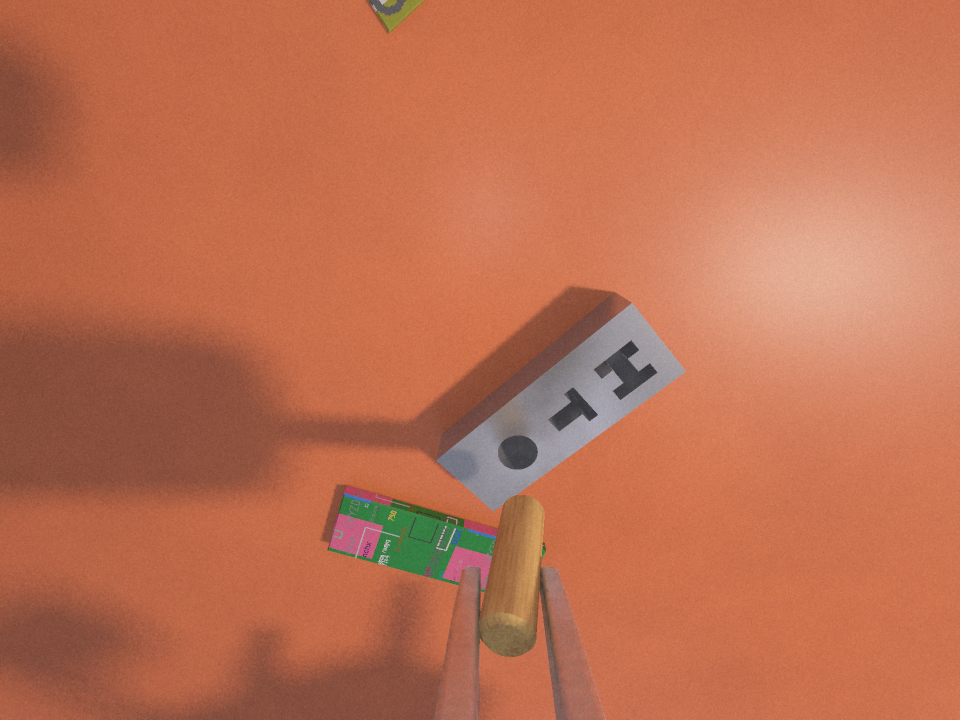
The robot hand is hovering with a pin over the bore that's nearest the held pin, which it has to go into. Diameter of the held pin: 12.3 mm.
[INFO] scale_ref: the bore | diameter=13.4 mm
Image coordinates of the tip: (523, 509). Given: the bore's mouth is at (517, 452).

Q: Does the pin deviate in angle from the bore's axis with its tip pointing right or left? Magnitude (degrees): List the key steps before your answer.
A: Tip at (523, 509)
30 mm back along its center line: (510, 601)
If it were straight, that would be at (534, 602)
The difference has a component of 23.4 px left
At about 4.47 px/mm, that's 23.4 / 4.47 = 5.2 mm
Its back end leans asin(5.2 / 30) = 10° that way, so its tip points right
=> 10 deg right
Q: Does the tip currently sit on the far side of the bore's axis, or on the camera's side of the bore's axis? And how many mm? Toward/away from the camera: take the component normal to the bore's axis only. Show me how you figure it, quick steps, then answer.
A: Tip at (523, 509), bore at (517, 452)
Gap along the axis ≈ 19.4 mm
Pushed straight in, it lands at (519, 469)
Its miss has a component of 16.4 px away from the camera
Scale that way ≈ 2.52 px/mm
Offset = 16.4 / 2.52 = 6.5 mm
=> 6.5 mm to the far side
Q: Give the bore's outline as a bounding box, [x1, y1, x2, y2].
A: [497, 435, 537, 469]
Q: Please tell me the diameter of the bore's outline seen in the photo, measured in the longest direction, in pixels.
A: 40
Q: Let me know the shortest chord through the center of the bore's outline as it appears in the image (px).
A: 34
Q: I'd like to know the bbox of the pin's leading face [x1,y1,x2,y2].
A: [507, 495, 539, 521]
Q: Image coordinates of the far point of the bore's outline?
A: (519, 469)
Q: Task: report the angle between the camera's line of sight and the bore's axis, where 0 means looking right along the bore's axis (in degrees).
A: 34
